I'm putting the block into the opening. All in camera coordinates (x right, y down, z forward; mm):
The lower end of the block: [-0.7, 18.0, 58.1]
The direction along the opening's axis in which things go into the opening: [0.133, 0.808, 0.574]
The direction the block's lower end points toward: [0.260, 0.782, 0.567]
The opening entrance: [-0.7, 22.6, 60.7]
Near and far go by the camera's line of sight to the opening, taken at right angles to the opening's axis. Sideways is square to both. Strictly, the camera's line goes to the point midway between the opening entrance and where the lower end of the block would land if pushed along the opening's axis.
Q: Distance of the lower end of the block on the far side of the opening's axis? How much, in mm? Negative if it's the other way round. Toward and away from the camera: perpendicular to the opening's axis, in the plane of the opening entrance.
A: 0

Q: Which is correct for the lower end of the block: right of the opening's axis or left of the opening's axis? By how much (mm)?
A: Right, 1 mm

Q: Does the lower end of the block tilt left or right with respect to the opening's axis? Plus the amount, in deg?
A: Right, 7 degrees
